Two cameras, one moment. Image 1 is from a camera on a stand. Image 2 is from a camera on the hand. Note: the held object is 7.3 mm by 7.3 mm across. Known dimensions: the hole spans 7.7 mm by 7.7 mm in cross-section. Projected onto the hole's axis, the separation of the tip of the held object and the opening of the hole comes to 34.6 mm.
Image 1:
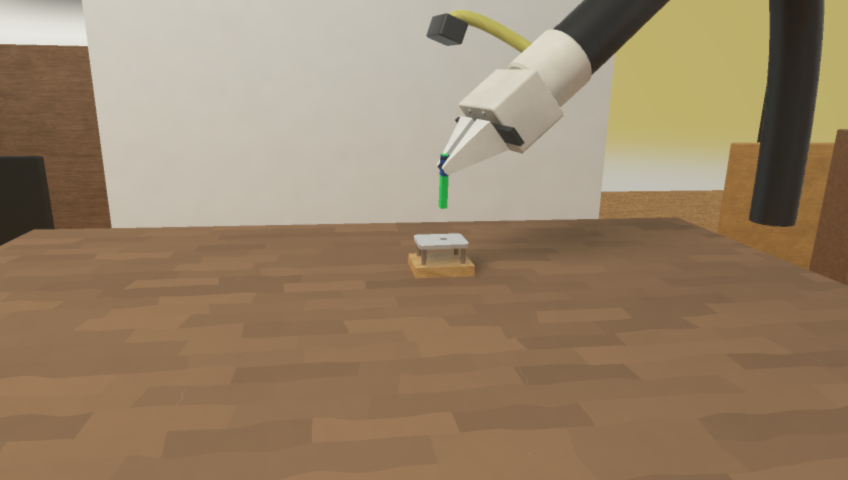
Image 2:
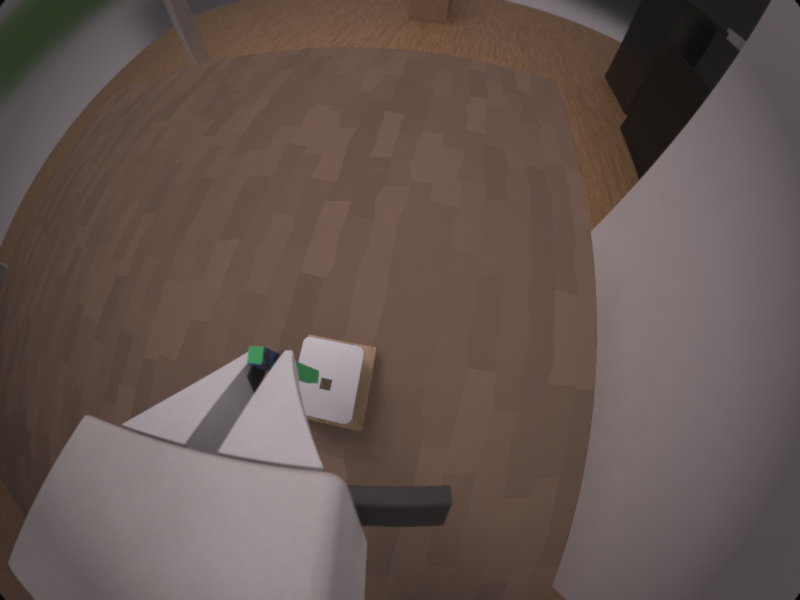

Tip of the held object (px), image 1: [442, 207]
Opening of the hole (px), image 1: [443, 238]
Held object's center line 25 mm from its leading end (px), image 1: [443, 185]
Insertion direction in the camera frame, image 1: [-0.02, 0.96, 0.26]
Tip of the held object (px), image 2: [312, 377]
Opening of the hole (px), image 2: [325, 384]
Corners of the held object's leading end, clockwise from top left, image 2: [307, 370], [319, 370], [318, 383], [306, 383]
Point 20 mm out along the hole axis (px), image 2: [318, 382]
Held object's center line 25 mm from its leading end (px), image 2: [292, 369]
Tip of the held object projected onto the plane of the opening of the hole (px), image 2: [326, 381]
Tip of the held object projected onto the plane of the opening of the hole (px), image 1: [442, 238]
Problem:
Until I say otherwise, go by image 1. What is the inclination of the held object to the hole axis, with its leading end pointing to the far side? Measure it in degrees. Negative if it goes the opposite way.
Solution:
9
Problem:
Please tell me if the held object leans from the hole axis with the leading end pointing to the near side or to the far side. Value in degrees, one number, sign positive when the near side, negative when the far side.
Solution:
-9
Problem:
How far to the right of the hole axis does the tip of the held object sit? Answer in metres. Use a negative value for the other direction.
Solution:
-0.002
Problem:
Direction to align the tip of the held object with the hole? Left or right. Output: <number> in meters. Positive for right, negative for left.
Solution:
0.002
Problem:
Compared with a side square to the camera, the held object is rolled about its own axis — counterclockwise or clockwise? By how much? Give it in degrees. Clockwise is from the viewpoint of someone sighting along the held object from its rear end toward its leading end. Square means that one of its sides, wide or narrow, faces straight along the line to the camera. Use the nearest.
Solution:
Unclear from this view: probably between 2 degrees clockwise and 66 degrees counterclockwise. I'd look again from closer, or from another side.
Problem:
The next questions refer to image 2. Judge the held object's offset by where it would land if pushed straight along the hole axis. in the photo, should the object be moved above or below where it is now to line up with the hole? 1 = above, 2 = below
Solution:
2
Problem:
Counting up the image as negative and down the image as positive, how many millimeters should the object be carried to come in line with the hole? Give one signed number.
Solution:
+2 mm
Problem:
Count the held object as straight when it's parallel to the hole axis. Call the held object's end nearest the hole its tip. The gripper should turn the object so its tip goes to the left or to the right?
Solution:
So the tip goes to the left.
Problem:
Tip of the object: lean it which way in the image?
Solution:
Left
